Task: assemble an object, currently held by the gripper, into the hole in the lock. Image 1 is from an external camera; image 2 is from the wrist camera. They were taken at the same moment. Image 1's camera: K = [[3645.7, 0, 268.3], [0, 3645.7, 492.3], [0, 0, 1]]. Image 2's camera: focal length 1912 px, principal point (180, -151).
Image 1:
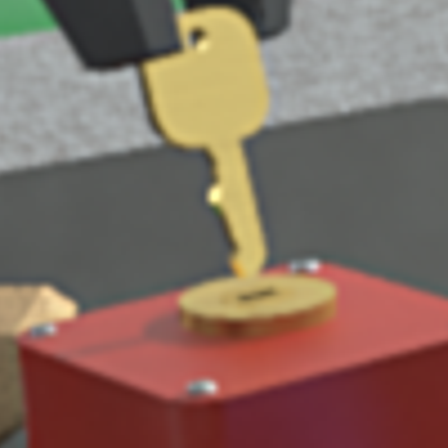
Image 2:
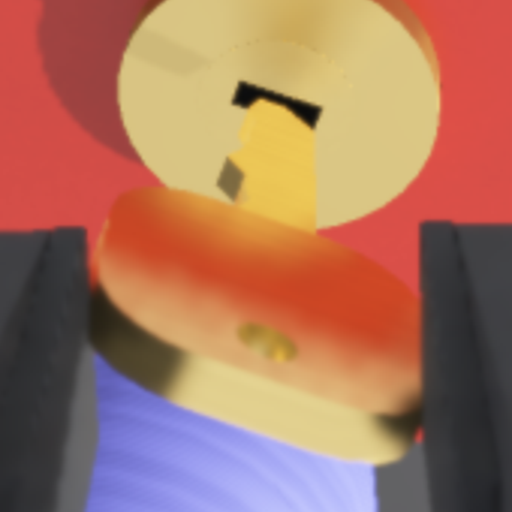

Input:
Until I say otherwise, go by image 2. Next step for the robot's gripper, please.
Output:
Swing the object's back end 3° left and 16° away from the camera, pivoting on its tip. Move the object 1 mm right and 1 mm away from the camera. Then guide it straight in.

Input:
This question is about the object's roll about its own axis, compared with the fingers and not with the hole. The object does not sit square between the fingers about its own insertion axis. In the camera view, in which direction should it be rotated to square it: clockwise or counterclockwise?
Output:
Counterclockwise

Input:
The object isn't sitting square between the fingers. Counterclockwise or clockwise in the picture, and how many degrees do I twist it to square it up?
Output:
Counterclockwise, 22°

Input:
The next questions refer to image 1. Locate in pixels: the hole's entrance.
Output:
(257, 295)

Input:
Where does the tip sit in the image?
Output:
(248, 276)

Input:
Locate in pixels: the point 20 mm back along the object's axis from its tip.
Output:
(221, 162)

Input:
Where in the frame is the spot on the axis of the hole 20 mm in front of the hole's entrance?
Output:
(248, 181)

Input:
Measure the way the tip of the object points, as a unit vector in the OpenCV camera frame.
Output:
[0.23, 0.97, 0.07]

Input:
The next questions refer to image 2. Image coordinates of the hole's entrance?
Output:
(276, 105)

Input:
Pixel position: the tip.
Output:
(267, 117)

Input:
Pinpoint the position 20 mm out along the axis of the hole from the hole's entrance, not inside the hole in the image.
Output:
(250, 266)

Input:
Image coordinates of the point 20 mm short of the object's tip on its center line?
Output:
(263, 220)

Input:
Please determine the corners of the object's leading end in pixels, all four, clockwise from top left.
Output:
(260, 99), (285, 108), (274, 135), (249, 126)

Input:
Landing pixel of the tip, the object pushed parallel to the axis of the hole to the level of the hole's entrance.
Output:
(271, 93)

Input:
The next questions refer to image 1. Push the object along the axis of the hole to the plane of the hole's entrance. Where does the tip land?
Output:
(249, 295)
